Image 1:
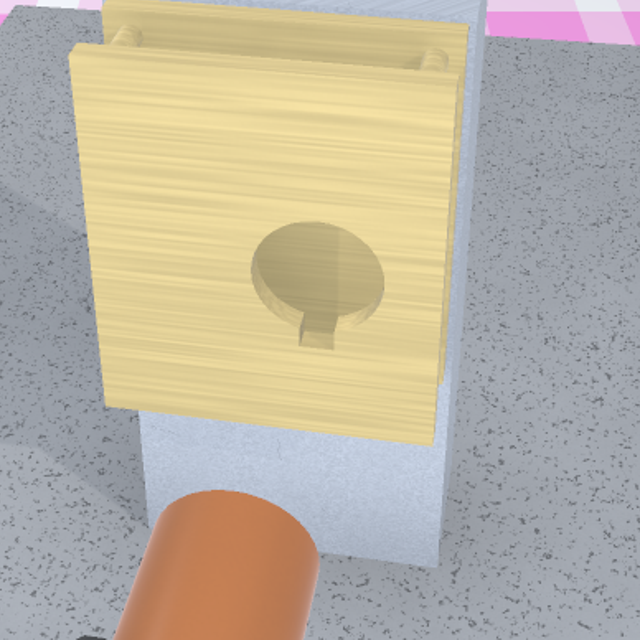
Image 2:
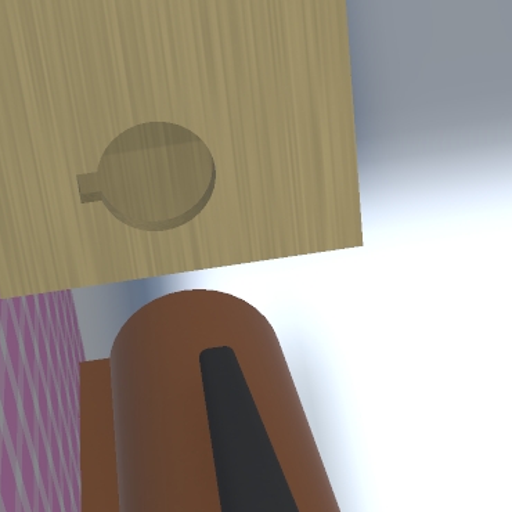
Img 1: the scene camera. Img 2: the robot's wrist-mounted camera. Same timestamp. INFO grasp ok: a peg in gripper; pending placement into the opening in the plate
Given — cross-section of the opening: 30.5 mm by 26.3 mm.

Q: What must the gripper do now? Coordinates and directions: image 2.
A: It's lined up and straight, so guide it straight in.
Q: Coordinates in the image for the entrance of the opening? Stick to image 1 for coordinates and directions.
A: [317, 278]
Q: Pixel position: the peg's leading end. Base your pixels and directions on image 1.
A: [235, 552]
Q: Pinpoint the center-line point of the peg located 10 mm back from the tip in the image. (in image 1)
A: [220, 602]
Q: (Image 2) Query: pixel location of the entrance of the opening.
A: [156, 177]
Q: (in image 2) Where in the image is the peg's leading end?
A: [195, 365]
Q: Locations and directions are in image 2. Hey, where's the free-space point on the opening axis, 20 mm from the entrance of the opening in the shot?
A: [164, 216]
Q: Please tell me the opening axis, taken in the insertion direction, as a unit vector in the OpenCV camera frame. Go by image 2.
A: [0.00, -0.34, 0.94]
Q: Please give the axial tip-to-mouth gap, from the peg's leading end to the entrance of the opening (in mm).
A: 72.6
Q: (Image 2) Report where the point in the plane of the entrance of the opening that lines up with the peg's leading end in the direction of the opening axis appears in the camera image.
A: [156, 177]
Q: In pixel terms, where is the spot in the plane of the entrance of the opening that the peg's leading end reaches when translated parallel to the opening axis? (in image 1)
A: [317, 278]
